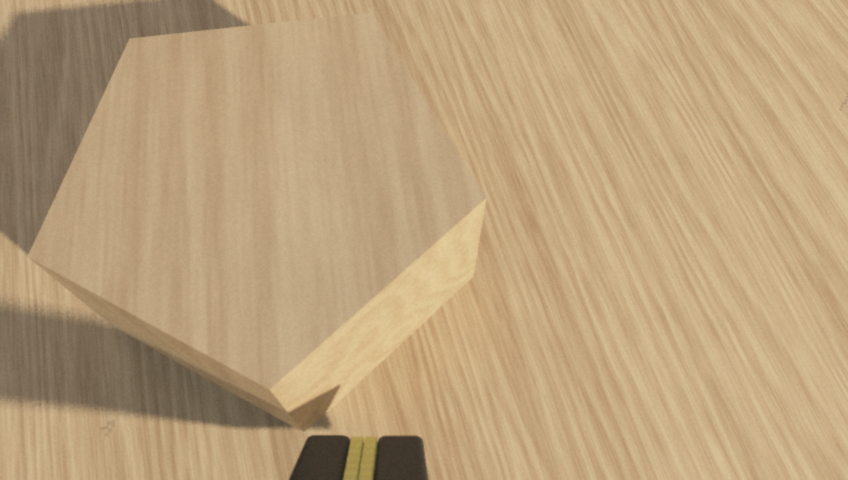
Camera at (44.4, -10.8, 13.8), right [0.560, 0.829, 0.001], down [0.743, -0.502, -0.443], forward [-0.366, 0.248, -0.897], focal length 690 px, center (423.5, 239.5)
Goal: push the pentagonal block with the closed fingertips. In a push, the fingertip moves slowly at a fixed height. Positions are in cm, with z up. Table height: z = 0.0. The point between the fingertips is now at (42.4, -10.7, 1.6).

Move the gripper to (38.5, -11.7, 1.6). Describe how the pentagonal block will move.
It slides, and turns clockwise by about 30° (seen from above).

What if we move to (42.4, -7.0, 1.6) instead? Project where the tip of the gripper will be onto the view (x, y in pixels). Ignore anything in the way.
(535, 347)

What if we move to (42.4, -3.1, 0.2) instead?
(667, 269)
